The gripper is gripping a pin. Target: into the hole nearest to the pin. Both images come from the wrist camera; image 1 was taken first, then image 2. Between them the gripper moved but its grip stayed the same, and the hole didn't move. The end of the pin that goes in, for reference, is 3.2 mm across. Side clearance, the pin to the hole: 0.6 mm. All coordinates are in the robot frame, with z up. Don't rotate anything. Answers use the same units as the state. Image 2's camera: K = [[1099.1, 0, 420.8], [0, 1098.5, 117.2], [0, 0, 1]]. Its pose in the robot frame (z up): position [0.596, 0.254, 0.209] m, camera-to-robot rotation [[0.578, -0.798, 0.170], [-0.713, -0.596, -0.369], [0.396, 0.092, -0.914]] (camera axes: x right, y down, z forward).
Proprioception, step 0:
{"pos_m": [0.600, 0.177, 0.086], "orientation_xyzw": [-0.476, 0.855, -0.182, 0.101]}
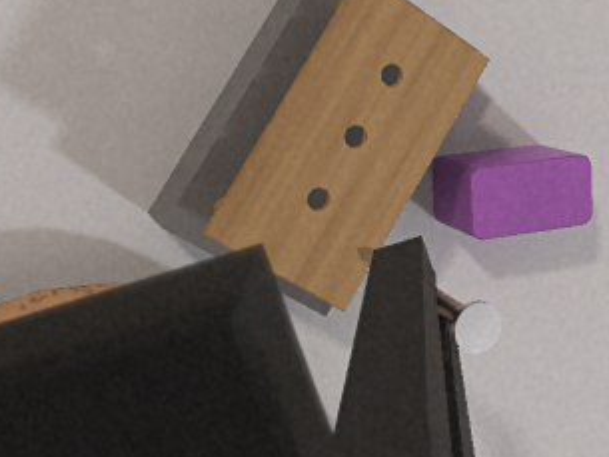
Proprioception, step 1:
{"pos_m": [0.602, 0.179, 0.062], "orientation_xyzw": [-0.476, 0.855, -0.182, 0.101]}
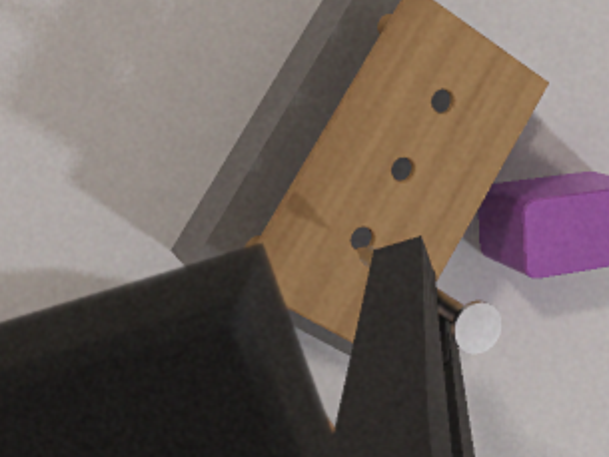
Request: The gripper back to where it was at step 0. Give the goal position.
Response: [0.600, 0.177, 0.086]

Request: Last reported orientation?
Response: [-0.476, 0.855, -0.182, 0.101]

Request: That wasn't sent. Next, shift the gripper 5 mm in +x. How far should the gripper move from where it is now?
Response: [0.005, 0.000, 0.000]
